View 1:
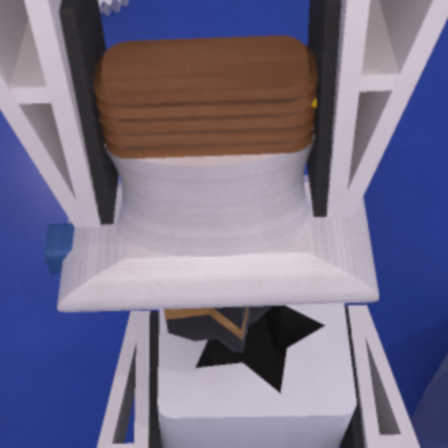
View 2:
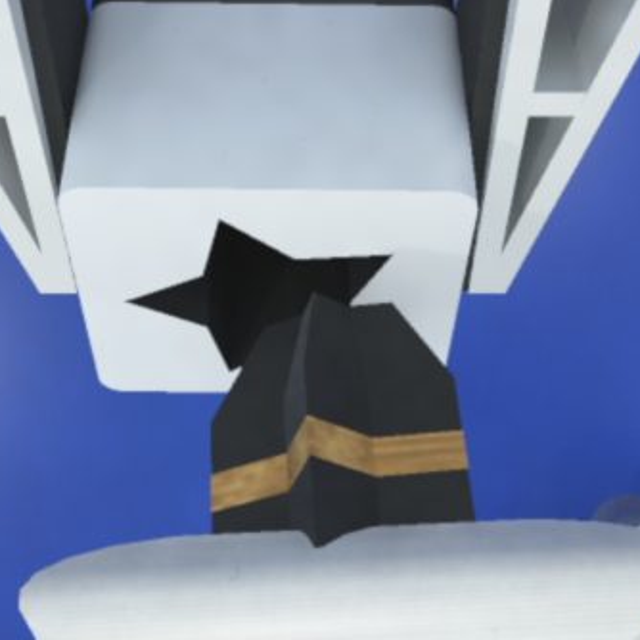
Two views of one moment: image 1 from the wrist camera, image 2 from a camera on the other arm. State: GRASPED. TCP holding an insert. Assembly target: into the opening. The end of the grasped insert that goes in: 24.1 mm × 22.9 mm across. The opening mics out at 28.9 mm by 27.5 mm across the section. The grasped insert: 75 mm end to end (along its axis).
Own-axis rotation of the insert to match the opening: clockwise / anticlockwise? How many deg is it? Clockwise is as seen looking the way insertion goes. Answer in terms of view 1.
0 degrees
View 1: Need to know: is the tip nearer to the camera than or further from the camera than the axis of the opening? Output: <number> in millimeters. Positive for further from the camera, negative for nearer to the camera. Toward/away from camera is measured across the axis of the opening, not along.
-1
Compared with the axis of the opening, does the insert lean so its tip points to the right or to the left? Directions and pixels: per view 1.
Right
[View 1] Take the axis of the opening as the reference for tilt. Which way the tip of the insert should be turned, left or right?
It should be turned to the left.
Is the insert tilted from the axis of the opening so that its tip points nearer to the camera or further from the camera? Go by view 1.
Nearer
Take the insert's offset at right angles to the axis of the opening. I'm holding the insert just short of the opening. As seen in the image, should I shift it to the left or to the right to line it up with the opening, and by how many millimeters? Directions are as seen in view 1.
To the right, 6 mm
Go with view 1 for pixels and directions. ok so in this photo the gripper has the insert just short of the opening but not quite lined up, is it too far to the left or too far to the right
too far to the left
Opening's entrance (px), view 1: (253, 326)
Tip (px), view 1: (222, 322)
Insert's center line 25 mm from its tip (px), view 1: (217, 256)
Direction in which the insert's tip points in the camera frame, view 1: [0.03, 0.66, 0.75]
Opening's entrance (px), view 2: (269, 302)
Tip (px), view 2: (333, 324)
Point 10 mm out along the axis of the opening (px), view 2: (267, 388)
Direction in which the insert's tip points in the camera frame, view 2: [-0.06, -0.80, 0.59]
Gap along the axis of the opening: 3 mm
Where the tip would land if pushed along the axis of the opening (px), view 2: (332, 302)
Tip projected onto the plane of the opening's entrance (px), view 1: (222, 327)
